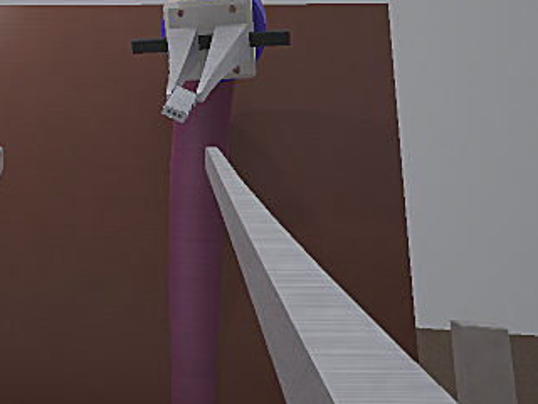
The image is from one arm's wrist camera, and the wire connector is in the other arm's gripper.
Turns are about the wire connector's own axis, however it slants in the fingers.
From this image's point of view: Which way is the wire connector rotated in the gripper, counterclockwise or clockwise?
clockwise
